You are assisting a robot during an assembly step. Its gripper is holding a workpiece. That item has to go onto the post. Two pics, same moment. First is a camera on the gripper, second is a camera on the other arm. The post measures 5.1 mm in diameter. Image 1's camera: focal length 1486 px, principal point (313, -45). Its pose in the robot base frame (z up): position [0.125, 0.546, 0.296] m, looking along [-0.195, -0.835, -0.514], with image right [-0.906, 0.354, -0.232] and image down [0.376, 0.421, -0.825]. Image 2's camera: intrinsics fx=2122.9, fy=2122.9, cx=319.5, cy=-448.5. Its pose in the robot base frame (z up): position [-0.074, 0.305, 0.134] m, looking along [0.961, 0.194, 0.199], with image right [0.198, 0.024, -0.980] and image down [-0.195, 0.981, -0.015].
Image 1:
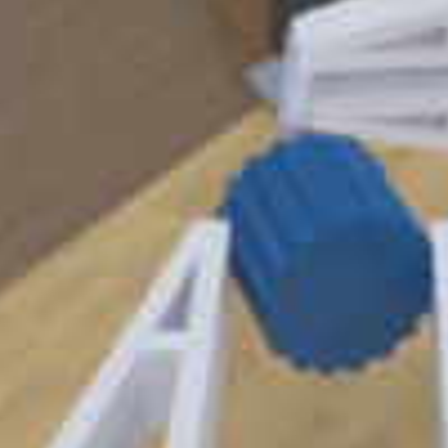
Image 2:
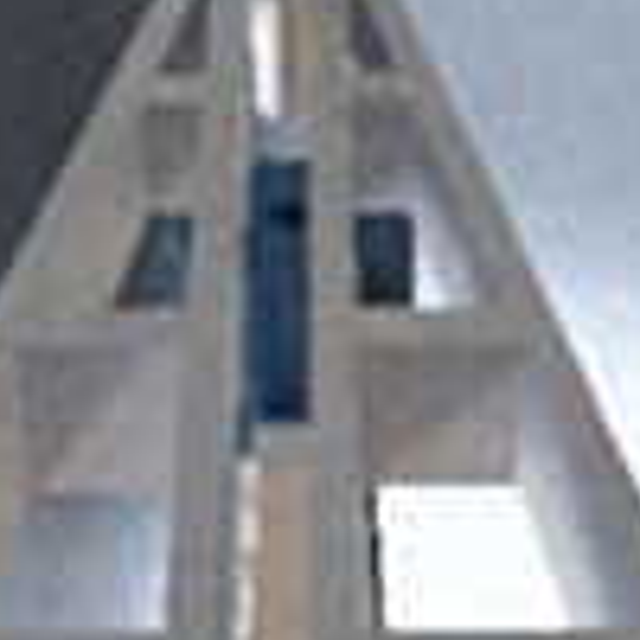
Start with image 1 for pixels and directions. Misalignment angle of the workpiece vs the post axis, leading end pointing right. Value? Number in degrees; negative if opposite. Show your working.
Leading end at (299, 208)
10 mm back along its center line: (327, 254)
If it were straight, that would be at (295, 258)
The difference has a component of 31.1 px right
At about 8.36 px/mm, that's 31.1 / 8.36 = 3.7 mm
Its tail end leans asin(3.7 / 10) = 22° that way, so its leading end points left
Answer: -22

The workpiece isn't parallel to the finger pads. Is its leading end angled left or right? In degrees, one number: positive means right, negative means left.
-22

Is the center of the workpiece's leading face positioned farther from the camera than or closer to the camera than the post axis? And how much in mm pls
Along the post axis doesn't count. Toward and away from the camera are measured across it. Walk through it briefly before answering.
Image 1: leading end at (299, 208), post at (294, 139)
Image 2: leading end at (292, 214), post at (284, 96)
Let g be the gap along the axis, d the offset away from image 1's camera, and s the offset to the right in image 1
s ≈ 1.1 mm
In image 1 it looks 8.5 mm out along the axis: 0.56 g + 0.83 d = 8.5
In image 2 it looks 10.6 mm out along the axis: 0.67 g - 0.07 d + 0.74 s = 10.6
Solving: g = 14.6 mm, d = 0.4 mm
Answer: Farther, 0.4 mm
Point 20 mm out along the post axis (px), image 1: (288, 231)
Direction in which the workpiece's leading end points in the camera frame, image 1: [-0.35, -0.41, 0.84]
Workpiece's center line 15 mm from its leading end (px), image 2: (295, 361)
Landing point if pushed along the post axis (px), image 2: (290, 105)
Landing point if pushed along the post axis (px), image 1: (303, 142)
